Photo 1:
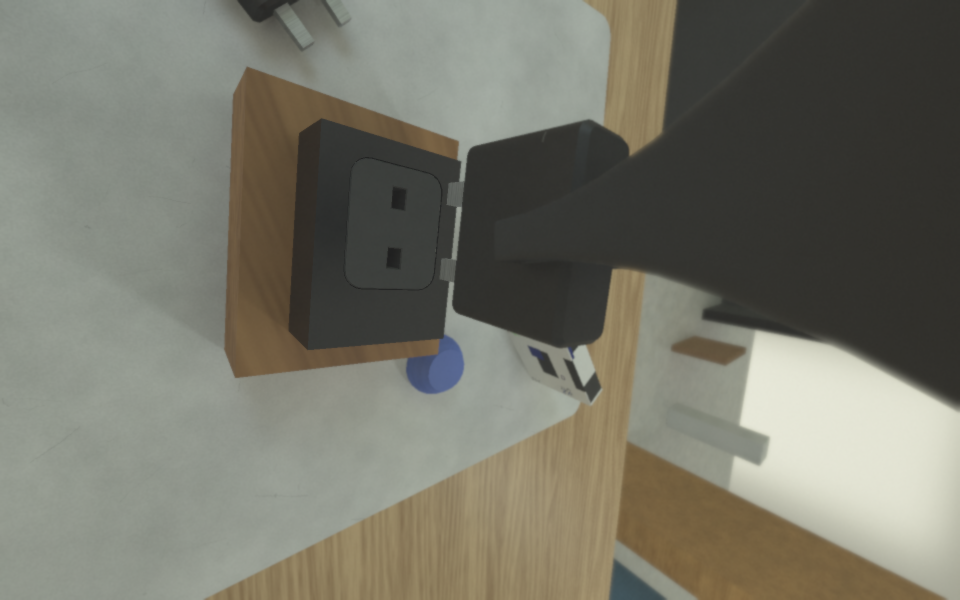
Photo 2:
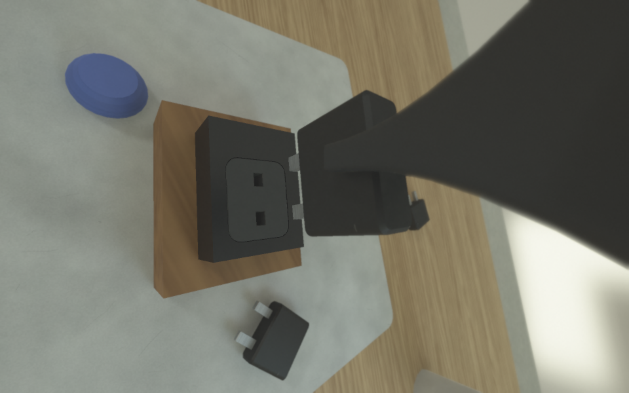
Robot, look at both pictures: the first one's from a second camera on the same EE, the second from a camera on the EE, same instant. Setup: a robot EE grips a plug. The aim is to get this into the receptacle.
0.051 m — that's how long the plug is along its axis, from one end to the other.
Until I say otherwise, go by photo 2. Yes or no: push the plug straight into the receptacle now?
Yes. It's lined up and straight, so guide it straight in.

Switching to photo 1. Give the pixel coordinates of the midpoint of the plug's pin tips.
(448, 232)

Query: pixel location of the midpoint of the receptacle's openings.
(396, 228)

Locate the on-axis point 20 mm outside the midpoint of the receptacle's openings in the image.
(424, 230)

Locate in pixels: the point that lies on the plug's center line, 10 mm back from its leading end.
(468, 233)

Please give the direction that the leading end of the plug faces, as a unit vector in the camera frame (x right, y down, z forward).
[-0.65, -0.15, 0.75]

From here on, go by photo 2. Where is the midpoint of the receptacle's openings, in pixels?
(259, 198)

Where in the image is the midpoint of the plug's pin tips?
(293, 188)

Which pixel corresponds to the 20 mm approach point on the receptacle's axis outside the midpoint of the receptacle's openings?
(278, 193)

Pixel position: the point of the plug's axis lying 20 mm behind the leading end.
(322, 180)

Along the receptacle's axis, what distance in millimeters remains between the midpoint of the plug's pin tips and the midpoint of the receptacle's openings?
34.0 mm

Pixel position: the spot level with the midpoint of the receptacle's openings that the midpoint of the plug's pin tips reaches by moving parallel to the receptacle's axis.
(259, 198)

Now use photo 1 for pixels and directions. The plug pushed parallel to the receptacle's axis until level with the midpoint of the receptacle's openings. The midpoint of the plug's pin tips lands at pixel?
(396, 229)
